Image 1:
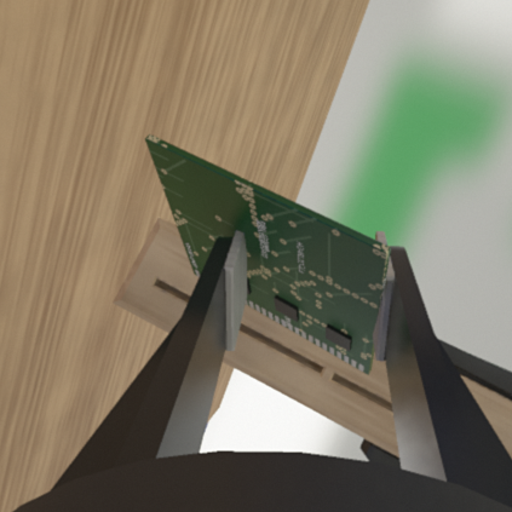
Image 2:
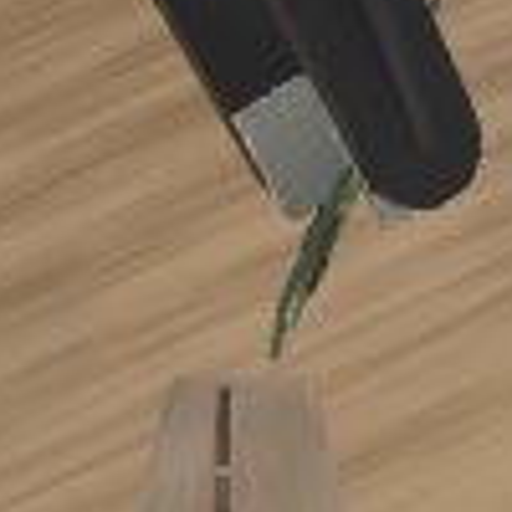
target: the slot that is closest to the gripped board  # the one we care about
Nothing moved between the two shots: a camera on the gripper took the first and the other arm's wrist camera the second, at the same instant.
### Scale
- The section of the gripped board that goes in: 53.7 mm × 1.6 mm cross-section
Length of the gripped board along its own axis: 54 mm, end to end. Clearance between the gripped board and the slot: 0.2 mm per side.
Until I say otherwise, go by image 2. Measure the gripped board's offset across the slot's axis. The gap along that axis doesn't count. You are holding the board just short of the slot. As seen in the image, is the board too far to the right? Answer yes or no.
Yes
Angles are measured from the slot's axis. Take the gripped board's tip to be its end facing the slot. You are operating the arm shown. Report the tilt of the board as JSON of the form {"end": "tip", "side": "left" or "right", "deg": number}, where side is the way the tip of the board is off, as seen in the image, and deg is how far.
{"end": "tip", "side": "left", "deg": 26}
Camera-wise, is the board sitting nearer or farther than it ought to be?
nearer
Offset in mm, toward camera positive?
8.4 mm
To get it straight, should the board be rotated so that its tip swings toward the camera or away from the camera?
Away from the camera
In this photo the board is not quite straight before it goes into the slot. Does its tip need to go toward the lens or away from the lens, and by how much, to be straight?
Away from the lens, 20°
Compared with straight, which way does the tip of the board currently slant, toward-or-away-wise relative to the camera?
Toward the camera
